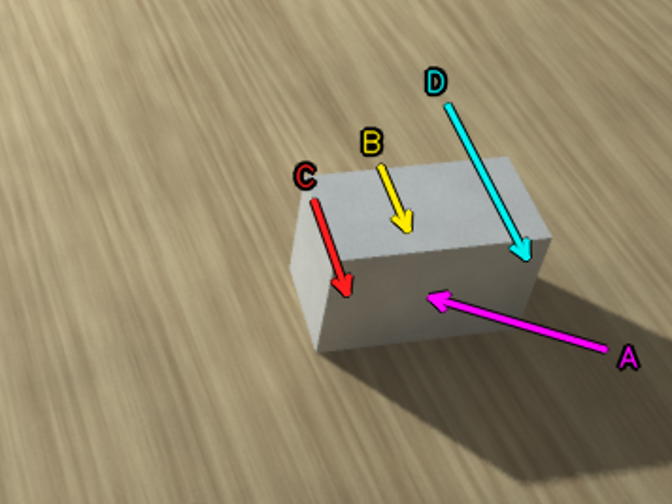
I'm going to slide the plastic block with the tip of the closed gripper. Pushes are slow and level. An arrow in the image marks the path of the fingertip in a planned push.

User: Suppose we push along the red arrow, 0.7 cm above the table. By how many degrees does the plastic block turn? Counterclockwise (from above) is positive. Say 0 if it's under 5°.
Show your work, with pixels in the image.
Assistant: The push goes from (314, 201) to (346, 293).
In the image, it goes mostly down.
The center of mass is at (412, 254). Projected to the push's height, it's at (404, 283).
The push's line passes left of the center of mass.
Pushing down, left of the center of mass, turns it counterclockwise.
Answer: 44
